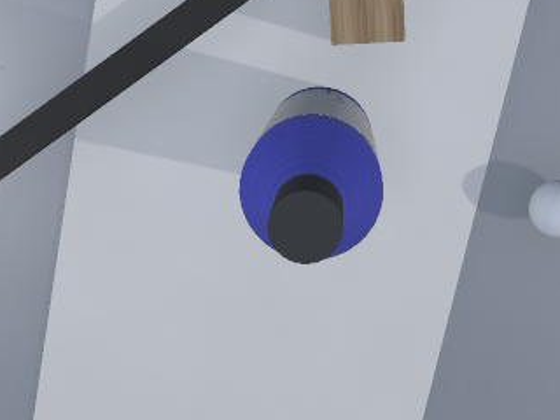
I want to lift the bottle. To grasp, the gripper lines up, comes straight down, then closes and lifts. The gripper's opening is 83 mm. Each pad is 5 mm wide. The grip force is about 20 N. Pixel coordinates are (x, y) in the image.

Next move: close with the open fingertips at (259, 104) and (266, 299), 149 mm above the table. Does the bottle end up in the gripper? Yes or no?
No
